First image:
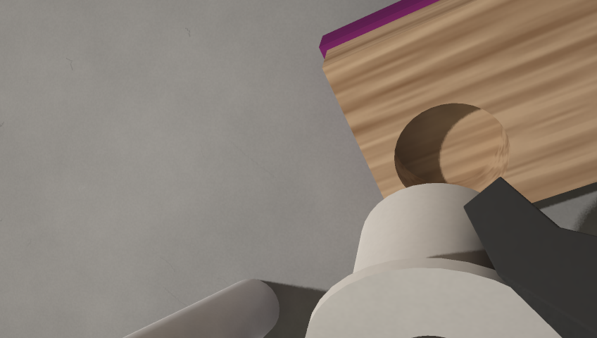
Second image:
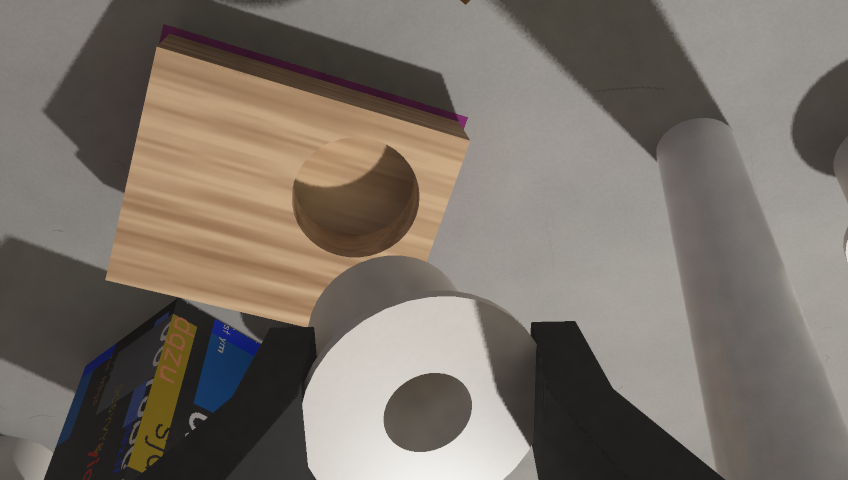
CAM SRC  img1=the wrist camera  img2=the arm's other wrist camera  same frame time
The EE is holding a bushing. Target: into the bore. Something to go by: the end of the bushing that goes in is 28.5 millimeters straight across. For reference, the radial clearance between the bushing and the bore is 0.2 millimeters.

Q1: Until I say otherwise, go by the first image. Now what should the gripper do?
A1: Swing the bushing's back end 7° right and 5° toward the camera, pivoting on its leading end. Move the bushing 6.6 mm right and 5.2 mm away from the camera. Then push it straight in.
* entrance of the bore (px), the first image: (451, 156)
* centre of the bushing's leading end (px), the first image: (438, 248)
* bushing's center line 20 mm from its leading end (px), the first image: (435, 331)
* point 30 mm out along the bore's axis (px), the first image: (467, 217)
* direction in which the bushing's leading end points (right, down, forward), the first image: [0.22, -0.53, 0.82]
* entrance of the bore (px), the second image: (356, 199)
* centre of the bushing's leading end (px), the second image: (387, 329)
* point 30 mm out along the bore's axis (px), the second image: (362, 252)
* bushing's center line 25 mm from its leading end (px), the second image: (424, 404)
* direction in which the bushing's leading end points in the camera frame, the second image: [-0.26, -0.36, 0.89]
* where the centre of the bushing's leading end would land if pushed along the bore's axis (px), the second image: (371, 230)
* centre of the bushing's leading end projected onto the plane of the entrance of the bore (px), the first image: (421, 144)

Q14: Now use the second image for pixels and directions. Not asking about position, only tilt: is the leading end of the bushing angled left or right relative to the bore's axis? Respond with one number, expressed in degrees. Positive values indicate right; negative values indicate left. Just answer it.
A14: -9

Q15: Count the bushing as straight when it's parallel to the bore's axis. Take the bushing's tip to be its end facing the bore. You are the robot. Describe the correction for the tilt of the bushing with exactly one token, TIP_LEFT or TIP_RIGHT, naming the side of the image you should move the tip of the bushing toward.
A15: TIP_RIGHT
